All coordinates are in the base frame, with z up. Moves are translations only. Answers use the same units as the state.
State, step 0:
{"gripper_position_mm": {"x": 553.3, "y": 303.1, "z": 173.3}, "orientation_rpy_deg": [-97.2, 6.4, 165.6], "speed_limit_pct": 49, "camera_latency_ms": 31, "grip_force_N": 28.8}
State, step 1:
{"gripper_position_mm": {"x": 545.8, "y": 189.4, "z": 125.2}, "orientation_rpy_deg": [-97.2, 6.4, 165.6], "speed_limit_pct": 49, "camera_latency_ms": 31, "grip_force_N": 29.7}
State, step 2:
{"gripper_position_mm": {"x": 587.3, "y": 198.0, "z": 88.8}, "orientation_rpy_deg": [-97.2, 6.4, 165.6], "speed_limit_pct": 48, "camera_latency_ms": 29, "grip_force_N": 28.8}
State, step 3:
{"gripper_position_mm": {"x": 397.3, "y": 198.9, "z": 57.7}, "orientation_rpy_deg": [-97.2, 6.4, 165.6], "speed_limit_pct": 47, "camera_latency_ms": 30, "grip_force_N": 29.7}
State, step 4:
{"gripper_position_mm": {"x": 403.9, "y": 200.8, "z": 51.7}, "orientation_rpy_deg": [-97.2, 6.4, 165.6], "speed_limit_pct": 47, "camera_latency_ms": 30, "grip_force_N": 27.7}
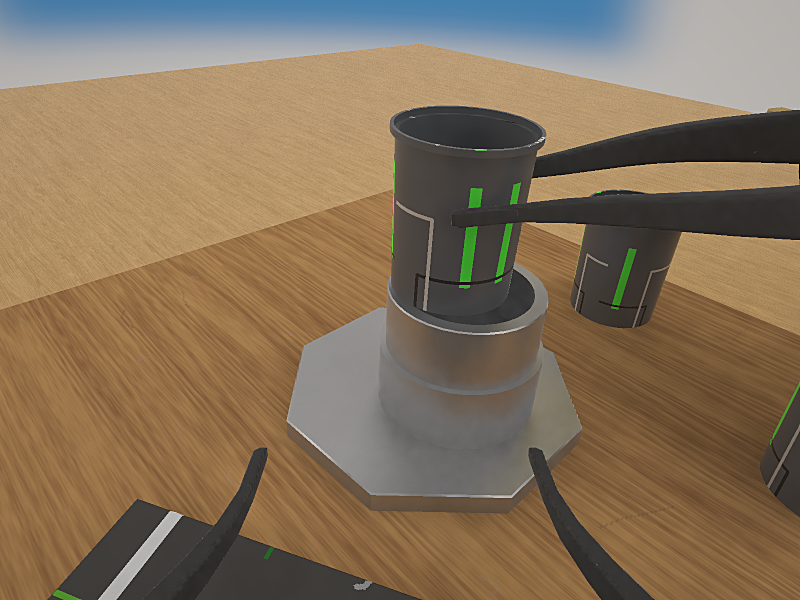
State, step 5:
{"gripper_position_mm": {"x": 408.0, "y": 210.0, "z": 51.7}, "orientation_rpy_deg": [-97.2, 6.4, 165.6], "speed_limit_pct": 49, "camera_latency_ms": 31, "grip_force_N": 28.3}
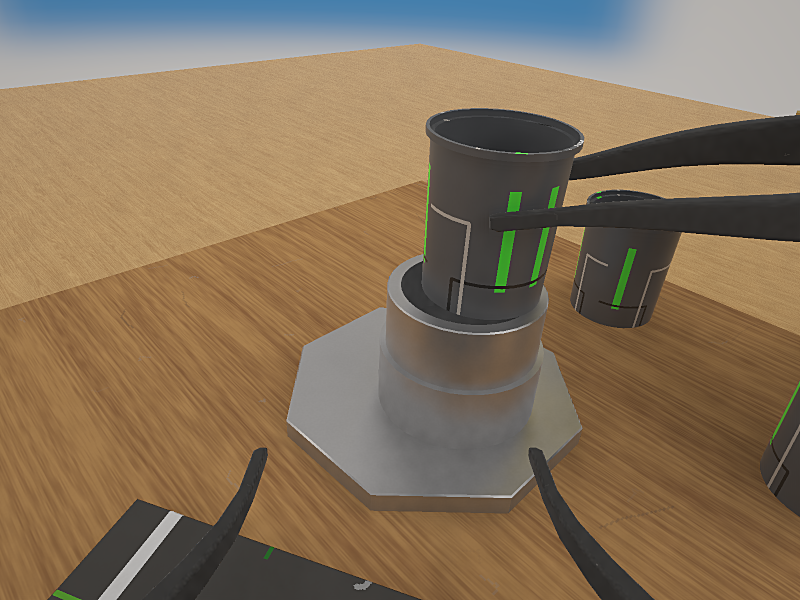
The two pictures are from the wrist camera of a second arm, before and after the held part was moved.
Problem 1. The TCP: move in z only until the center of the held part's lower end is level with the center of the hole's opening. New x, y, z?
{"x": 408.0, "y": 210.0, "z": 51.3}
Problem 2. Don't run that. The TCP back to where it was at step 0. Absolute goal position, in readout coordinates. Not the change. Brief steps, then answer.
Now at {"x": 408.0, "y": 210.0, "z": 51.7}
Move by {"x": 145.3, "y": 93.1, "z": 121.6}
x: 408.0 + 145.3 = 553.3
y: 210.0 + 93.1 = 303.1
z: 51.7 + 121.6 = 173.3
So: {"x": 553.3, "y": 303.1, "z": 173.3}
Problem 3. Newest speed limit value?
49%
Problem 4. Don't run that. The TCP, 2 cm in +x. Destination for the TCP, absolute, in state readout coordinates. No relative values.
{"x": 428.0, "y": 210.0, "z": 51.7}
